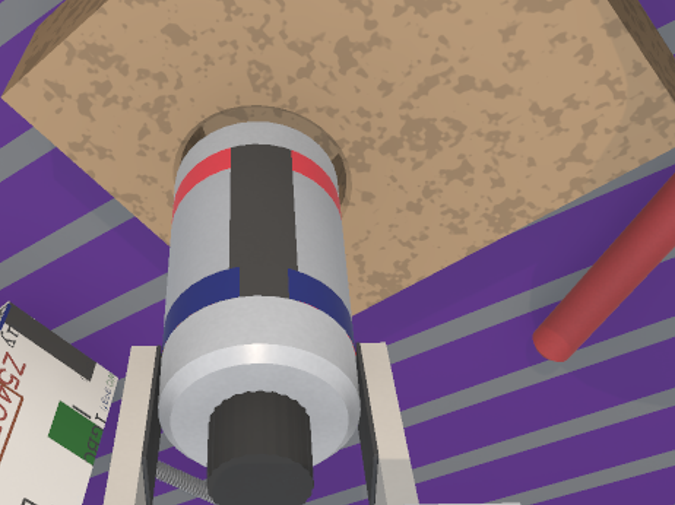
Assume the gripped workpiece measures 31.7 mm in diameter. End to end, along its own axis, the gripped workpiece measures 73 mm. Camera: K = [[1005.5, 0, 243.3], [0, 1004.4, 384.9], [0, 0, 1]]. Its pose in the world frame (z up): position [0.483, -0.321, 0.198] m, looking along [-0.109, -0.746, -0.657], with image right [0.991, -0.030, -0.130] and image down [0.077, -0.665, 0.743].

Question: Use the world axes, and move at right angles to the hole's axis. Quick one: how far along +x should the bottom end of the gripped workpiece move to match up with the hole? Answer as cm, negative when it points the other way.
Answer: 0.0
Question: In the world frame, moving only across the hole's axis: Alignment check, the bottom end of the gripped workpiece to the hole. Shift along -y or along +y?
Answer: -y
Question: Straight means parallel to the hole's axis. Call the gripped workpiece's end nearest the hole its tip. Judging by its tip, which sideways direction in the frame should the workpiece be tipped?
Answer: Right
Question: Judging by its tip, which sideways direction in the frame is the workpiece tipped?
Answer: Left
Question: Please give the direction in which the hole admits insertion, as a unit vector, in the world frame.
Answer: [0.00, 0.00, -1.00]
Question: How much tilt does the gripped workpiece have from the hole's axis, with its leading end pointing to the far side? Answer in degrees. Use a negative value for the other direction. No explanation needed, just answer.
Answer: 1.8
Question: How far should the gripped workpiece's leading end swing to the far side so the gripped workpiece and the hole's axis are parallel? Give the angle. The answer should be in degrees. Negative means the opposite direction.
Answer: -1.8
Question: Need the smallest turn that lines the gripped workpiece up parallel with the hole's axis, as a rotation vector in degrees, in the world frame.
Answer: [0, -7, 0]
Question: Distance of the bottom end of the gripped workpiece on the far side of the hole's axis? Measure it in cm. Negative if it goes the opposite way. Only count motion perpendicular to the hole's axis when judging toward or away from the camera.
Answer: -0.8
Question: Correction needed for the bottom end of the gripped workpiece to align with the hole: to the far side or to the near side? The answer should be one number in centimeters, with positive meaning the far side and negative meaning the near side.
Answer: 0.8
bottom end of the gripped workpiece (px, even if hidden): (256, 185)
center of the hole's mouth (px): (261, 183)
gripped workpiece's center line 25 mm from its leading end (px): (257, 270)
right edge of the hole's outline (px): (343, 200)
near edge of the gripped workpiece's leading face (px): (267, 125)
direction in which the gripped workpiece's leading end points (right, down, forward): [0.00, -0.74, 0.67]
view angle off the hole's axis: 37.6°
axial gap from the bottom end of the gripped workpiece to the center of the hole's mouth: 1.1 cm
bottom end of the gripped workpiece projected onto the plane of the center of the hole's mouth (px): (262, 152)
